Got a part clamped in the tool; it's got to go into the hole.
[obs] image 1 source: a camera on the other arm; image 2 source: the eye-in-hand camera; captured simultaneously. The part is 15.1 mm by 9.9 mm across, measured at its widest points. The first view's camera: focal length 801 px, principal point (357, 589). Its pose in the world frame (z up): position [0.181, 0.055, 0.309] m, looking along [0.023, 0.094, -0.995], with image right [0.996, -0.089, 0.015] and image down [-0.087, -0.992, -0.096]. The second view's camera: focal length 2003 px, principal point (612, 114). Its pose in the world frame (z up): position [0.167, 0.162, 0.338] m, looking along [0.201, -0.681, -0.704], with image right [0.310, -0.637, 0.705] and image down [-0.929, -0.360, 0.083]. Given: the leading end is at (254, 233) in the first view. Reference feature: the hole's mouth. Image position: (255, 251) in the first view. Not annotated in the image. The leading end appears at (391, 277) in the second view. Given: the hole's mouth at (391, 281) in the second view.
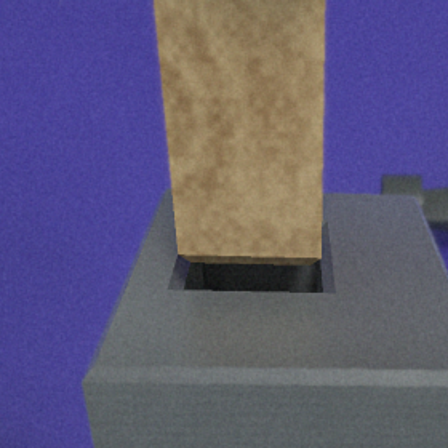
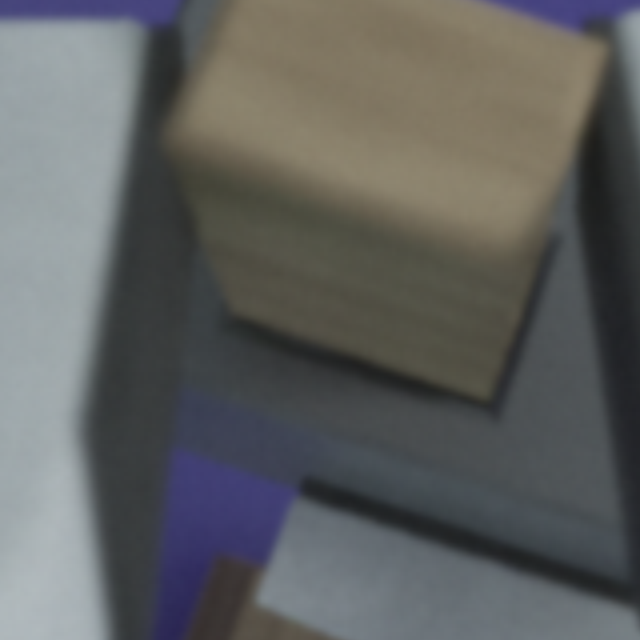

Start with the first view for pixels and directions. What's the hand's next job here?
It's lined up and straight, so push it straight in.
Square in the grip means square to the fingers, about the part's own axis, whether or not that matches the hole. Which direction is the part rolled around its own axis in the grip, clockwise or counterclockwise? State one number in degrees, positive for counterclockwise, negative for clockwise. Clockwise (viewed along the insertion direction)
-21
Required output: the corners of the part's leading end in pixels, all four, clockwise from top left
(206, 206), (306, 209), (310, 265), (191, 262)
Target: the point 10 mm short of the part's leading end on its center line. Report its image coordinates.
(248, 82)
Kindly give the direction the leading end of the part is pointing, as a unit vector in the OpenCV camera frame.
[-0.04, 0.76, 0.65]
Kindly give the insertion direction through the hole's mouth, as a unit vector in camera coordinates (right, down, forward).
[-0.04, 0.76, 0.65]
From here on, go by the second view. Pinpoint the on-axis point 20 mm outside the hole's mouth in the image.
(390, 200)
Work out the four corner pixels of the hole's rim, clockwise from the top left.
(296, 156), (546, 243), (488, 408), (232, 319)
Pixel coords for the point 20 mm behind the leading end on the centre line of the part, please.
(389, 194)
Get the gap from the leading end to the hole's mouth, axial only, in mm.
1.3 mm
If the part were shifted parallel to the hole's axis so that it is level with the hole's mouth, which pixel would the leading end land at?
(391, 282)
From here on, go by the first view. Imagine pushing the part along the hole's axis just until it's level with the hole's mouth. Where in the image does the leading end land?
(254, 250)
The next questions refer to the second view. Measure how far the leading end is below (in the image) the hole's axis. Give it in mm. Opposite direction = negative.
0.1
